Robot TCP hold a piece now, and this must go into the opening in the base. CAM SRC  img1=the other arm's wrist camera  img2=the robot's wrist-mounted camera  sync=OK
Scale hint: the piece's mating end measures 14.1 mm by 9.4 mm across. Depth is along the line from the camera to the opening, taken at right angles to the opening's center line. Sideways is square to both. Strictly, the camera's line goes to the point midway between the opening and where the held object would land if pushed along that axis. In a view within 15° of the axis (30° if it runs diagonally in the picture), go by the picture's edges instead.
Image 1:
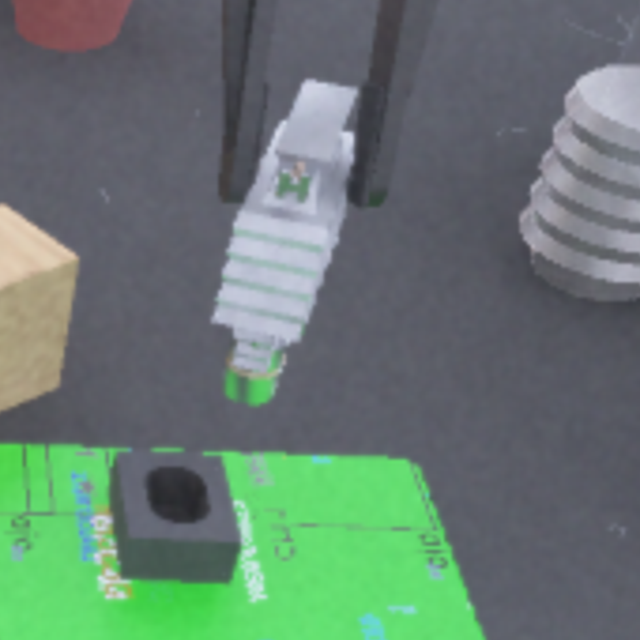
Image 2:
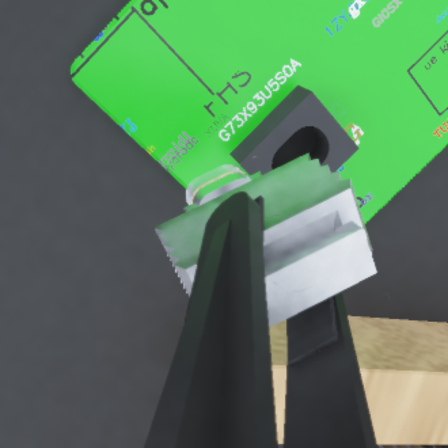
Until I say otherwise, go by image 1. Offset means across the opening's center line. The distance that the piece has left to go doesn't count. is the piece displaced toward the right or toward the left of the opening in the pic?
toward the right

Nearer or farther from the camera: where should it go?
nearer

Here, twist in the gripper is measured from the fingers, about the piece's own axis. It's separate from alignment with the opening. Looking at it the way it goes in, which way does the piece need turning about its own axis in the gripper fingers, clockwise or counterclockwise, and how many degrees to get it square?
21.4° counterclockwise

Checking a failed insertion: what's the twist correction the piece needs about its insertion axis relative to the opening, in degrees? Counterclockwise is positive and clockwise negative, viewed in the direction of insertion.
21.4°

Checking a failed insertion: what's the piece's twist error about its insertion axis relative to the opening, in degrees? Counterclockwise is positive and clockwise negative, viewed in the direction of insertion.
-21.4°

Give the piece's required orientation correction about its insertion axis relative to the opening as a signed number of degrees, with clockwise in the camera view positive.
-21.4°

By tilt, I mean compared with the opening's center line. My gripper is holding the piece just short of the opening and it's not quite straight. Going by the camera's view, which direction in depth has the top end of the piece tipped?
Toward the camera
